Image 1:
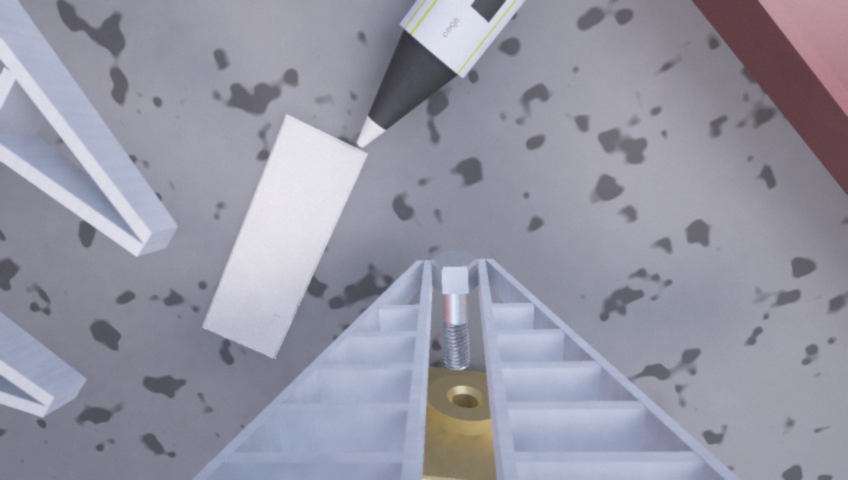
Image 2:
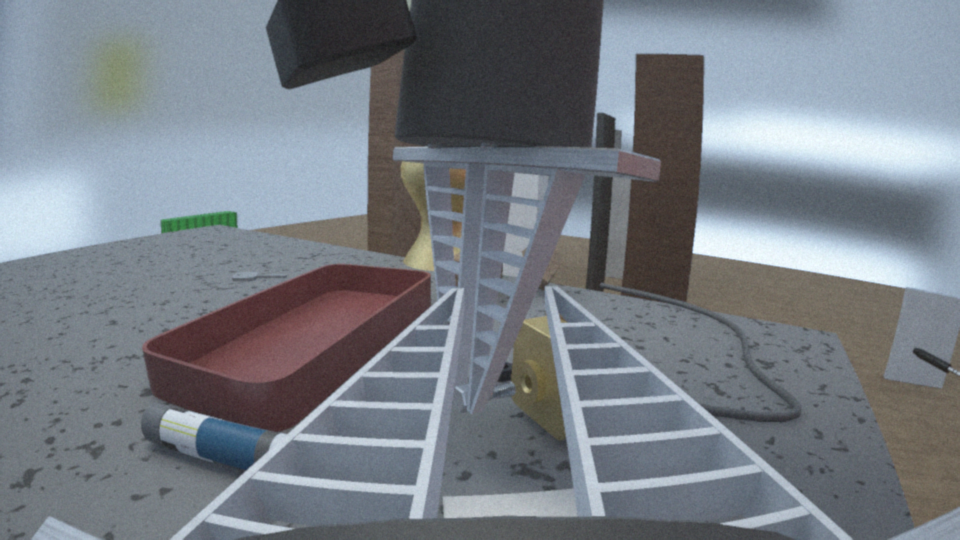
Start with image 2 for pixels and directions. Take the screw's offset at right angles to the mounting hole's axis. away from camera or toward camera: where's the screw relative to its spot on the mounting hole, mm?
toward camera, 2.9 mm
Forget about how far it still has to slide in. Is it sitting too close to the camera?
Yes
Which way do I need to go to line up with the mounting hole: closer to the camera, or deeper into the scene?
Deeper into the scene.
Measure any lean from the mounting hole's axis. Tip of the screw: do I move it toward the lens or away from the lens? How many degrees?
Toward the lens, 9°
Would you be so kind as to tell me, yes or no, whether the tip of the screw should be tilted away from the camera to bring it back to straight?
No
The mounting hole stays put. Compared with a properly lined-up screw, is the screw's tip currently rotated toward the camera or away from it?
The tip is rotated 9° away from the camera.
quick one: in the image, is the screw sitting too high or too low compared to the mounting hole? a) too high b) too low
b
